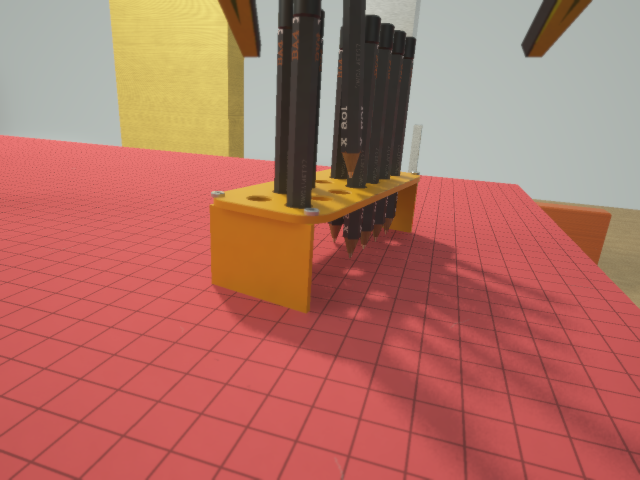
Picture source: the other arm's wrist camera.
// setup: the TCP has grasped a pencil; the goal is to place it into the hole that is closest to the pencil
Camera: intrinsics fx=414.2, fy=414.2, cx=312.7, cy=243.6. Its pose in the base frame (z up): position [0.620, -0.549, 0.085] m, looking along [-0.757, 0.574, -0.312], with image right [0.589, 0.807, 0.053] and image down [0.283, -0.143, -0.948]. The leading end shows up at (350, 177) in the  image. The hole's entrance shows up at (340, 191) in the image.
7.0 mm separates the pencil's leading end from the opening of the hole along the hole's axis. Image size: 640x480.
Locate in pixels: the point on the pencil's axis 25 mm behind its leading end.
(351, 128)
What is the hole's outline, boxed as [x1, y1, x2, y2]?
[329, 189, 350, 193]
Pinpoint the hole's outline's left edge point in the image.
(329, 191)
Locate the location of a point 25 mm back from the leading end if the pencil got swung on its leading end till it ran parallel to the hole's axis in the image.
(354, 129)
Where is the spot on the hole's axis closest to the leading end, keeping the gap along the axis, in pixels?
(341, 178)
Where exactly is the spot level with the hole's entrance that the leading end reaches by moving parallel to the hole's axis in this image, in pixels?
(349, 191)
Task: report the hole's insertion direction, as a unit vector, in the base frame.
[0.00, 0.00, -1.00]
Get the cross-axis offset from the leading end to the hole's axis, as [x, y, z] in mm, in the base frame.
[-0.4, -6.4, 0.0]
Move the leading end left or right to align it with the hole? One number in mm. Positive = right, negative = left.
-5
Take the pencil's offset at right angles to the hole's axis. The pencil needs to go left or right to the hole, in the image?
Left
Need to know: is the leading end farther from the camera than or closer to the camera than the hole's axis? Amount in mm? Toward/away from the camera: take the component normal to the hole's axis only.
Unclear from this view: probably between 1 mm farther and 13 mm farther. A closer look or another angle would help.
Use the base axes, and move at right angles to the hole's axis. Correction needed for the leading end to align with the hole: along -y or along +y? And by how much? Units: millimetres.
6 mm -y
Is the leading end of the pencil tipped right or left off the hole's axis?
right
